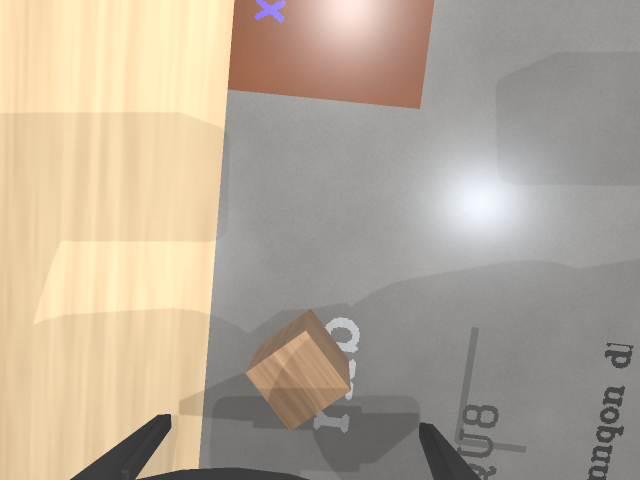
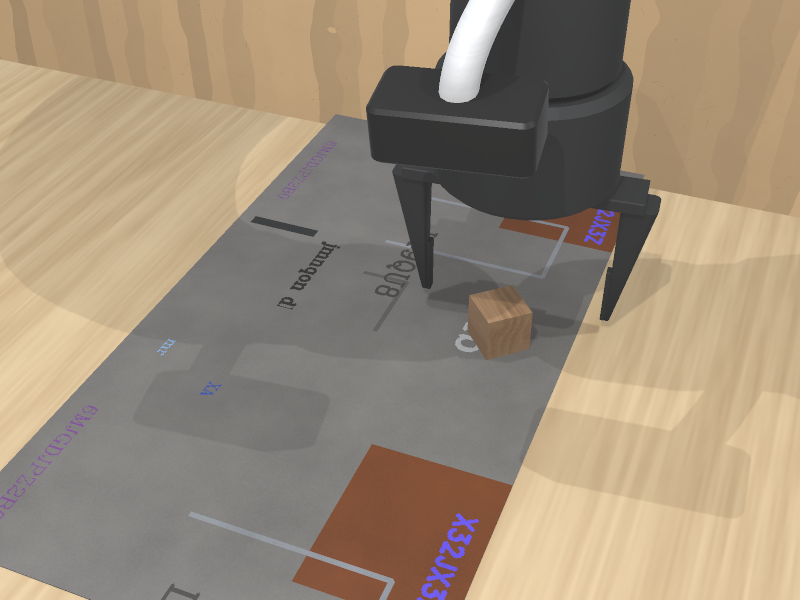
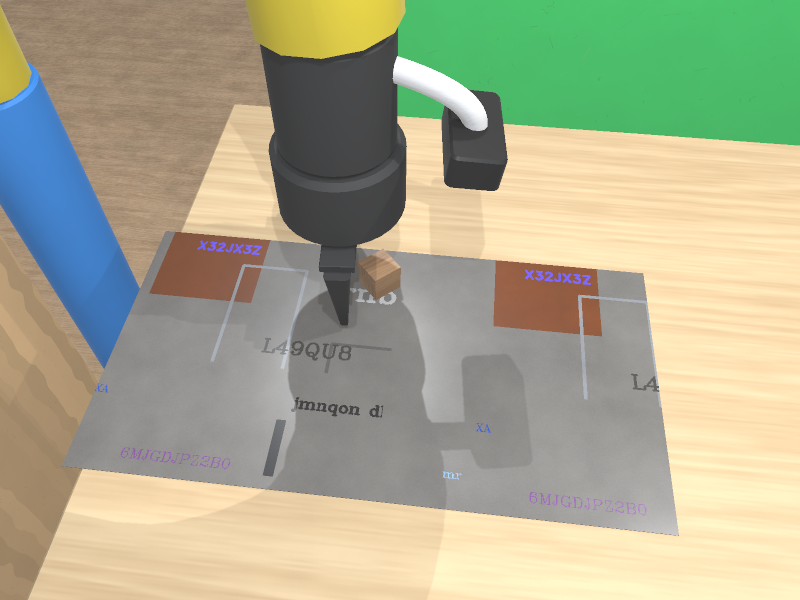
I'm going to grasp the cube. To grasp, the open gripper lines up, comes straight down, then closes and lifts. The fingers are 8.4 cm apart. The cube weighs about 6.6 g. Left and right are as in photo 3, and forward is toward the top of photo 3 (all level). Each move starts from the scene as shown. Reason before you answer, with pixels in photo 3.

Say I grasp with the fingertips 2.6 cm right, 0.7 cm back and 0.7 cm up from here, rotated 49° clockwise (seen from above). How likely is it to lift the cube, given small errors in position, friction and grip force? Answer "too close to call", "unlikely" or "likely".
Open fingertips: [336, 304] and [427, 248]
Their height above the table: 1.4 cm
Way in: clear.
The fingers overlap it by 0.8 cm from their tips.
Width at the pads: 2.2 cm
Once gripped, the pads press on it head-on.
Weight: about 6.6 g
Center of mass: [379, 274], 0.5 cm horizontally from the middle of where it's gripped
The pads can hold that.
Answer: likely

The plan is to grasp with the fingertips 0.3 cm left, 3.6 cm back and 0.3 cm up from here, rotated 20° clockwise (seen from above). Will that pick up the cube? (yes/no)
Open fingertips: [317, 357] and [365, 268]
Their height above the table: 0.9 cm
Way in: a finger hits the cube at [367, 258].
Answer: no

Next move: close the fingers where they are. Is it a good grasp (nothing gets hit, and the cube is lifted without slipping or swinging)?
Open fingertips: [344, 320] and [352, 233]
Their height above the table: 0.7 cm
Way in: clear.
Between the pads: nothing. They close 0.5 cm to the side of it.
Answer: No
